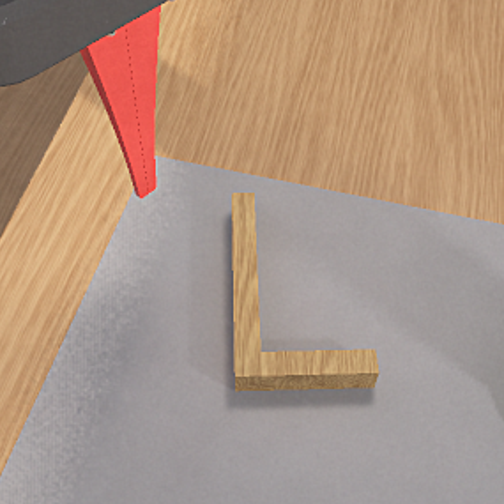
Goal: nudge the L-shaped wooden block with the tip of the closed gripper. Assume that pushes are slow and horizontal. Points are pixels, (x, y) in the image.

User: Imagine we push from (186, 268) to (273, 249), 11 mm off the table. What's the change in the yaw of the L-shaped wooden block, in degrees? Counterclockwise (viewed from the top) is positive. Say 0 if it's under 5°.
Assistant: -21
